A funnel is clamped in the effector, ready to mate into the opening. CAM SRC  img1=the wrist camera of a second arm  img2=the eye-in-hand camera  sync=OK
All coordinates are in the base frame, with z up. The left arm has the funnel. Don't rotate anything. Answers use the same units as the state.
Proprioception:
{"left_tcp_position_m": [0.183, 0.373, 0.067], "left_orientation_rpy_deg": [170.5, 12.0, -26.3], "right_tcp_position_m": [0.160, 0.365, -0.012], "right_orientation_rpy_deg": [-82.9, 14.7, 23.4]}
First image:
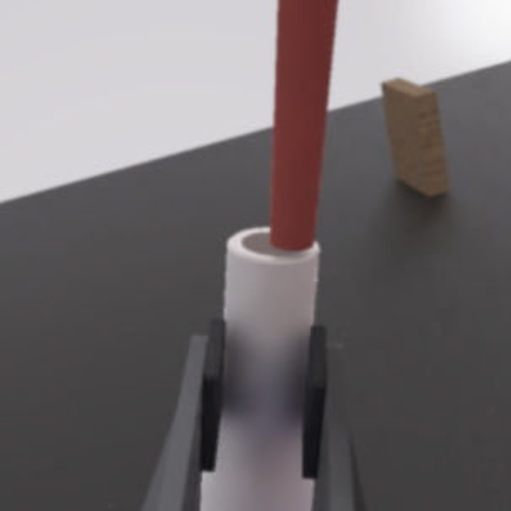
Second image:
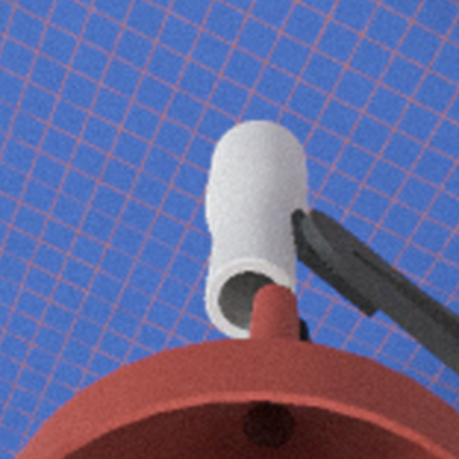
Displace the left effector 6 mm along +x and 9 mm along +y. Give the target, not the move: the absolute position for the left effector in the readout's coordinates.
[0.189, 0.382, 0.067]
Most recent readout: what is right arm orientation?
[-82.9, 14.7, 23.4]
